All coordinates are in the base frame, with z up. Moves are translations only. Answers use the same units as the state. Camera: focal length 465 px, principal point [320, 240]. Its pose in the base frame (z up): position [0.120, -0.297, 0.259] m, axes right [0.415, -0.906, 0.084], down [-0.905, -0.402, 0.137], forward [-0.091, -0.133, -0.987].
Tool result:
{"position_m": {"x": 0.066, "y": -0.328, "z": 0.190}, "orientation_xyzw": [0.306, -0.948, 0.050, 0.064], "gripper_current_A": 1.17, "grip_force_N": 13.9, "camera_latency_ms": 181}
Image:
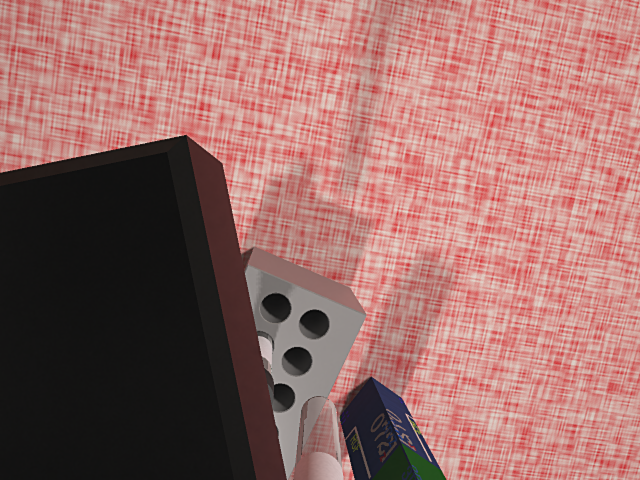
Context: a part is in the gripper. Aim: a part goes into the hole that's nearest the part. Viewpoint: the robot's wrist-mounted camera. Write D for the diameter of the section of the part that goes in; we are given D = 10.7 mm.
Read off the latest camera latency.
181 ms

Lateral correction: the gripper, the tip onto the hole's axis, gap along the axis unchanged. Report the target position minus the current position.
{"x": -0.003, "y": 0.004, "z": 0.000}
